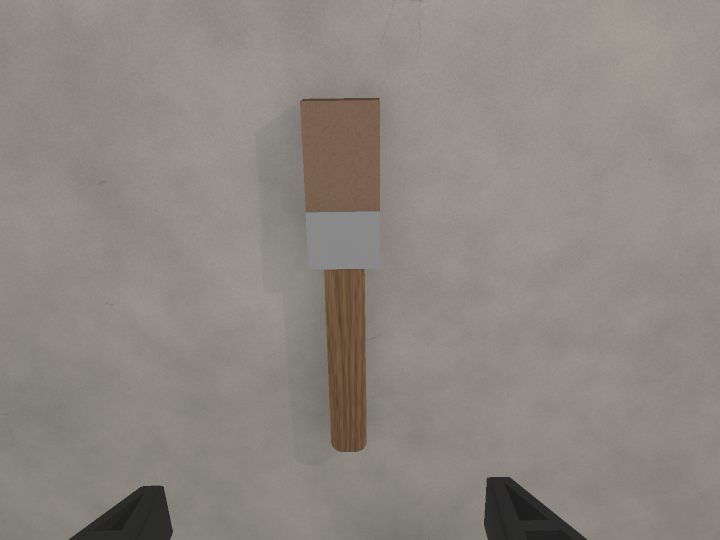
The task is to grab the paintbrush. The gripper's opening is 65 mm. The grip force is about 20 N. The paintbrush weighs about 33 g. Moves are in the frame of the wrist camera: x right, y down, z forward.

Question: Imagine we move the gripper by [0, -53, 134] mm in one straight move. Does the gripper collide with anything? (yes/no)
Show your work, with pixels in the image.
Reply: Path of the gripper's tip: [326, 505] to [345, 259]
Height above the table: 152 mm to 8 mm
Nothing is in the way.
Answer: no
